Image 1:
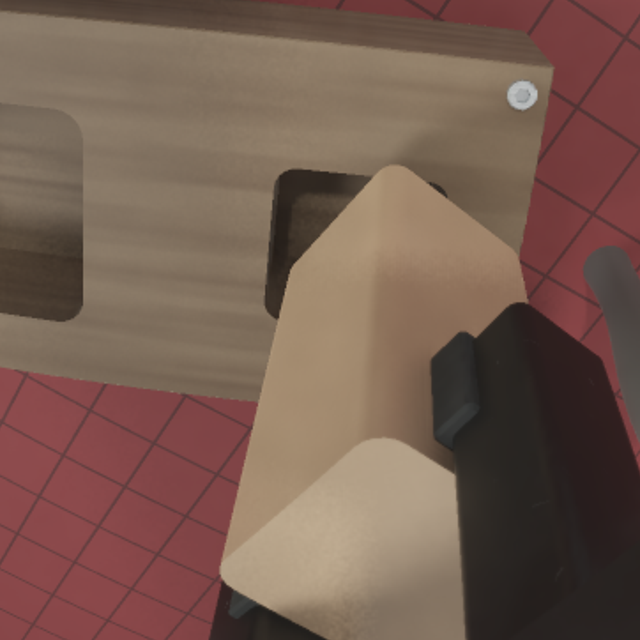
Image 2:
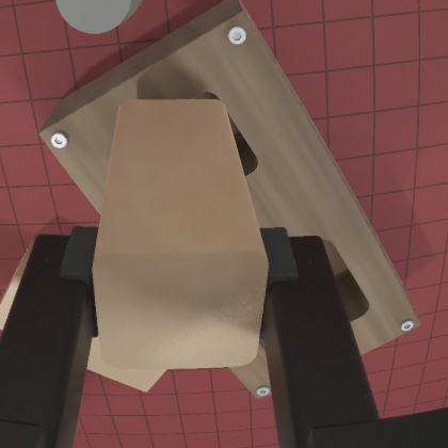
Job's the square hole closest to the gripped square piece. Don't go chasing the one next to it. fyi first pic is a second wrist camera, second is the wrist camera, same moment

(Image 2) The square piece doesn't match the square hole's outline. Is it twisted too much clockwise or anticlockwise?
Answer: clockwise
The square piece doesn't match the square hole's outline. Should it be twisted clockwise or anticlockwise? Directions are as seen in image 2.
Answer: anticlockwise
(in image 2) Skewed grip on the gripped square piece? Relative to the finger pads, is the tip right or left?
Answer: left
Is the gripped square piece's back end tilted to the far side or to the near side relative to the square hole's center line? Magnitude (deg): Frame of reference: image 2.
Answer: far side, 2 deg
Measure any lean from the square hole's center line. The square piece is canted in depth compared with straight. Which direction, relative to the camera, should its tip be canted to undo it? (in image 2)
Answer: Away from the camera
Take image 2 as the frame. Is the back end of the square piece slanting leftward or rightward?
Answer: It slants rightward.
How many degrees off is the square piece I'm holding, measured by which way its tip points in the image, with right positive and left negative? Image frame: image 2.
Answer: -4°
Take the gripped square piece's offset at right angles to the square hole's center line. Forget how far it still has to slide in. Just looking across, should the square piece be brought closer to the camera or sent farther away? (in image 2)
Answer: farther away
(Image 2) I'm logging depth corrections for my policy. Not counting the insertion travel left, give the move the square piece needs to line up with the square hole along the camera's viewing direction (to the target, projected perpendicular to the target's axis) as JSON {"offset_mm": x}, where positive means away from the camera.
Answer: {"offset_mm": 5.8}
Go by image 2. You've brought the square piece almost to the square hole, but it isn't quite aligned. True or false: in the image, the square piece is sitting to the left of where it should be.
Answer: True
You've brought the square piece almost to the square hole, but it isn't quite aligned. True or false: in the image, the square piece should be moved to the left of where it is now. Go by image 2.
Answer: False
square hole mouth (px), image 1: (354, 254)
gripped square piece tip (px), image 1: (403, 271)
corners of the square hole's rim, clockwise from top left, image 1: (275, 166), (451, 184), (426, 334), (262, 319)
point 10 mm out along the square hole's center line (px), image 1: (354, 278)
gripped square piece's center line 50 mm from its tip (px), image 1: (399, 447)
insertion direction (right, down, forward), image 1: [-0.02, -0.30, 0.95]
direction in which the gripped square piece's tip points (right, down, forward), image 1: [0.04, -0.33, 0.94]
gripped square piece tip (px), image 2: (172, 148)
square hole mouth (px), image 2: (193, 152)
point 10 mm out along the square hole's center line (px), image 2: (193, 166)
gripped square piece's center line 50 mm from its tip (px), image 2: (176, 246)
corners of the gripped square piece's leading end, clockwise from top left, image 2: (117, 99), (226, 98), (222, 191), (121, 192)
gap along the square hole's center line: 9.7 mm
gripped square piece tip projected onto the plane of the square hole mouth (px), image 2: (173, 135)
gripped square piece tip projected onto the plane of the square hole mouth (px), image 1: (400, 247)
